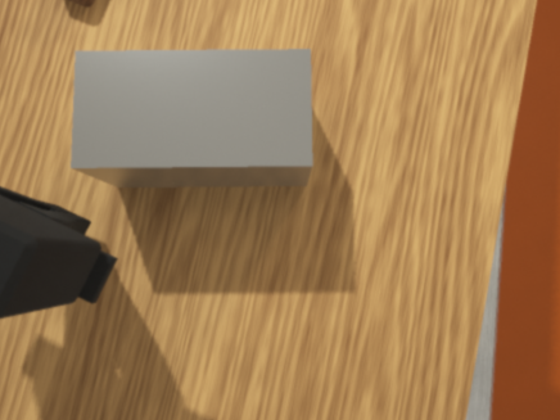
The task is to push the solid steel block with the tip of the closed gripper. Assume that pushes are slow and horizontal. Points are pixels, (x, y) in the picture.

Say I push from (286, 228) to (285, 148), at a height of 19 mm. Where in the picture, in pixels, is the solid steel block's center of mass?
(203, 125)

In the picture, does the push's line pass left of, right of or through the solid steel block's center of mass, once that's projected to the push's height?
Right of it

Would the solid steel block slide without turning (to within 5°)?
No
